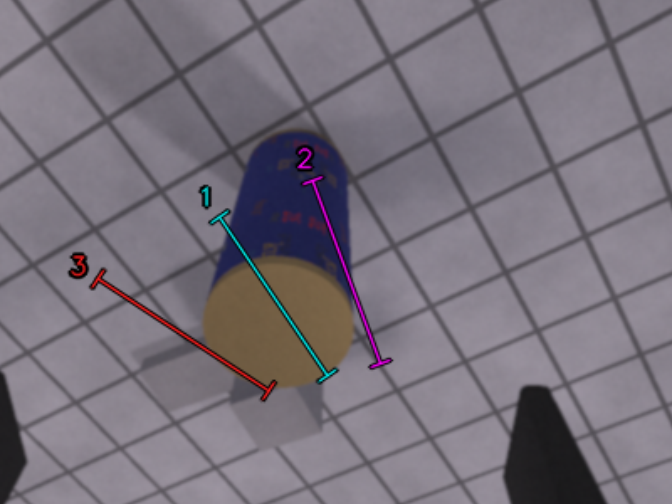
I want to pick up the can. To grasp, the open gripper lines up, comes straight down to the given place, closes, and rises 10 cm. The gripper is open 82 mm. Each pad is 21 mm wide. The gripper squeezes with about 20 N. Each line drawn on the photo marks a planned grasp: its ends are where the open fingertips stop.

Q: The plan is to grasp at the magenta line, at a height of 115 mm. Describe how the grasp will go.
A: It slips out as the fingers close.
